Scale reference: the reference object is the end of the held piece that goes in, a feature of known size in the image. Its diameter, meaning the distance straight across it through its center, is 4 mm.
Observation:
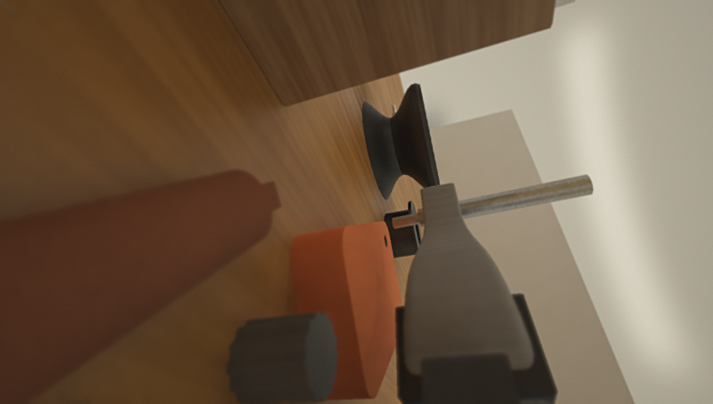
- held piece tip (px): (393, 223)
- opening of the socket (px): (385, 241)
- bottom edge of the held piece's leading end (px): (394, 228)
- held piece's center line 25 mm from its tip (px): (462, 209)
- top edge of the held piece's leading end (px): (392, 218)
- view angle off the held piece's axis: 79 deg
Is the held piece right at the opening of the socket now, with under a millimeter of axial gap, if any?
no
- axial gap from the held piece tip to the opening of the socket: 5 mm
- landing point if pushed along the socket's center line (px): (379, 225)
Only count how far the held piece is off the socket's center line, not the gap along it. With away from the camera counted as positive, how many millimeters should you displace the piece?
7 mm
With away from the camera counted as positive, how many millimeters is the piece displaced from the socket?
-7 mm
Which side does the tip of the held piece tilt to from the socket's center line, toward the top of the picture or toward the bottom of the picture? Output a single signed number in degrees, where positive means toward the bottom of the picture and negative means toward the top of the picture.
1
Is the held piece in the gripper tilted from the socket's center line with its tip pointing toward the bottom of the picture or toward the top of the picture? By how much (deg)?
down, 1 deg
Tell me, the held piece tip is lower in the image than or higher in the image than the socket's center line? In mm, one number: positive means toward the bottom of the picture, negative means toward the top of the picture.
-6
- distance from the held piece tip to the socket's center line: 9 mm
